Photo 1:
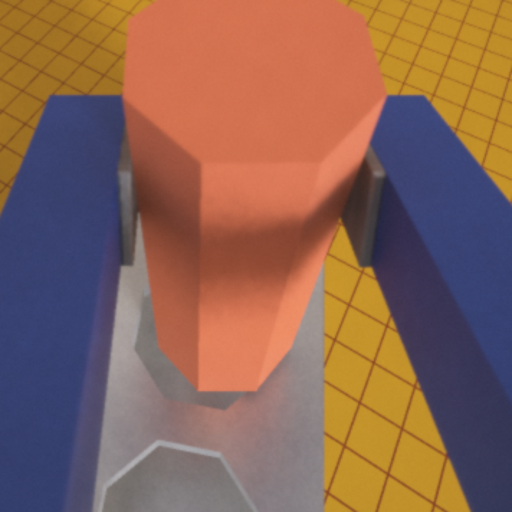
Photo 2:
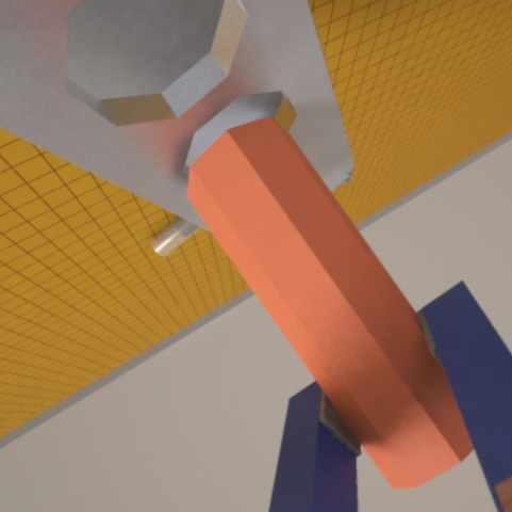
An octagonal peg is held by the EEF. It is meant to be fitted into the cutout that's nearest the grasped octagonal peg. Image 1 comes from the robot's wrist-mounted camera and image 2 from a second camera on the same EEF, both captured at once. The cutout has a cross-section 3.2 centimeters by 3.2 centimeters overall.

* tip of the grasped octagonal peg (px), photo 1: (223, 318)
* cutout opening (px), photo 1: (204, 327)
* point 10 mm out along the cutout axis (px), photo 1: (205, 312)
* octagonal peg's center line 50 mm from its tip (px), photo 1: (233, 219)
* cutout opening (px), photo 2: (242, 142)
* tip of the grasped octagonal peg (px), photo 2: (238, 164)
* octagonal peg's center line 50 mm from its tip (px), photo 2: (347, 318)
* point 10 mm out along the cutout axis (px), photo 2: (263, 174)
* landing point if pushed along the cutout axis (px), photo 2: (232, 155)
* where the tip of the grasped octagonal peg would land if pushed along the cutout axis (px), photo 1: (222, 322)
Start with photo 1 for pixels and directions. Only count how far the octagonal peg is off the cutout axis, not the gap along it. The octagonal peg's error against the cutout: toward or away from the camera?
Away
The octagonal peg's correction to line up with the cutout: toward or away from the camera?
Toward
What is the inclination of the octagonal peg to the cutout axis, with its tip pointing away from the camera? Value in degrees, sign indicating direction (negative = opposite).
1
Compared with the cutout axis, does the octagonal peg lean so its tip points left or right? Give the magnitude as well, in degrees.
right, 1°
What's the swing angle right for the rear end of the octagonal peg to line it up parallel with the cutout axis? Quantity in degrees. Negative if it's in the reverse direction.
1
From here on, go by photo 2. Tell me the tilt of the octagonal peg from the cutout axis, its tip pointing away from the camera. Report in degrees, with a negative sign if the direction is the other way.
1
